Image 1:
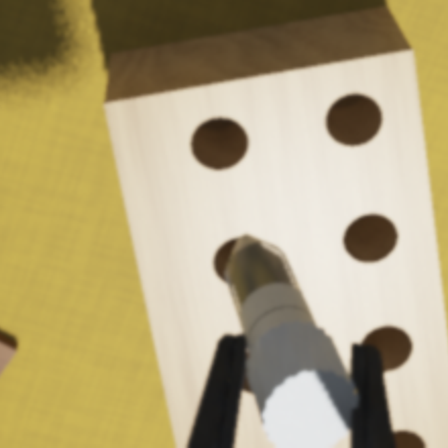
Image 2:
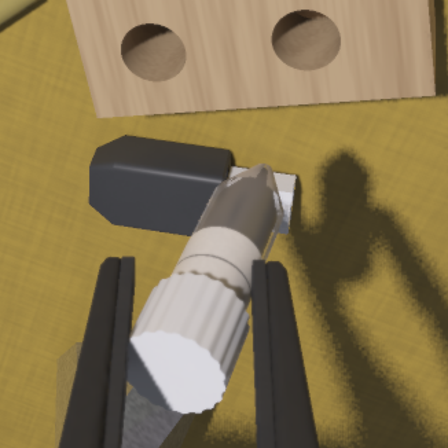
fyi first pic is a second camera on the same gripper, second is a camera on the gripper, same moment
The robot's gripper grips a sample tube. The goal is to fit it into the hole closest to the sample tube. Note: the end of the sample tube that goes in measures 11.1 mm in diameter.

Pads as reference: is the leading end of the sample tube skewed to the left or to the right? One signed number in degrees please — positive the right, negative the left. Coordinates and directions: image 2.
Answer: 16
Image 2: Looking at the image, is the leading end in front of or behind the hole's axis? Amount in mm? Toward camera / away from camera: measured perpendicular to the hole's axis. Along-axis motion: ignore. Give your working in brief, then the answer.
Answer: Image 2: leading end at [264, 170], hole at [306, 40]
Image 1: leading end at [245, 240], hole at [219, 143]
Let g be the gap along the axis, d the offset away from image 2's camera, and s the offset to the right in image 2
s ≈ -2.7 mm
In image 2 it looks 20.8 mm out along the axis: 0.49 g + 0.87 d + 0.01 s = 20.8
In image 1 it looks 17.3 mm out along the axis: 0.44 g - 0.88 d - 0.2 s = 17.3
Solving: g = 40.4 mm, d = 1.2 mm
Answer: Behind, 1.2 mm
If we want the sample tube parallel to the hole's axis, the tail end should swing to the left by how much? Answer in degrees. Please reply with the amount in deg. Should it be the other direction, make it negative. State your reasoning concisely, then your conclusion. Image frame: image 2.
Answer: Leading end at [264, 170]
30 mm back along its center line: [208, 293]
If it were straight, that would be at [238, 298]
The difference has a component of 30.0 px to the left
At about 7.41 px/mm, that's 30.0 / 7.41 = 4.0 mm
Its tail end leans asin(4.0 / 30) = 8° that way, so its leading end points to the right
Answer: -8
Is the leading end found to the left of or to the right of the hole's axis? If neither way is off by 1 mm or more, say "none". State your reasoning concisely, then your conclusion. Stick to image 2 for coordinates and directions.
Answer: Leading end at [264, 170], hole at [306, 40]
Gap along the axis ≈ 40.3 mm
Pushed straight in, it lands at [290, 43]
Its miss has a component of 15.2 px to the left
Scale that way ≈ 5.52 px/mm
Offset = 15.2 / 5.52 = 2.8 mm
Answer: Left
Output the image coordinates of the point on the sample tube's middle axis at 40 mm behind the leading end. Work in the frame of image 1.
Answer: [301, 385]
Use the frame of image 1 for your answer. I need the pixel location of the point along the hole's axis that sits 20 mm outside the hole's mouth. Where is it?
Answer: [224, 189]
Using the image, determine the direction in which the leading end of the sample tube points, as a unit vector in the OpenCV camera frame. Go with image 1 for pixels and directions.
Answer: [-0.22, -0.29, 0.93]
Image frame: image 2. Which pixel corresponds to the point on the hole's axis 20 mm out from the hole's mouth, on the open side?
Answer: [295, 98]
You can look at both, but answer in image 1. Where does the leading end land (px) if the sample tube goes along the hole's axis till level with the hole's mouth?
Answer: [233, 140]
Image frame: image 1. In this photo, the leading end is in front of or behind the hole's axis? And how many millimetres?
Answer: In front, 0.5 mm
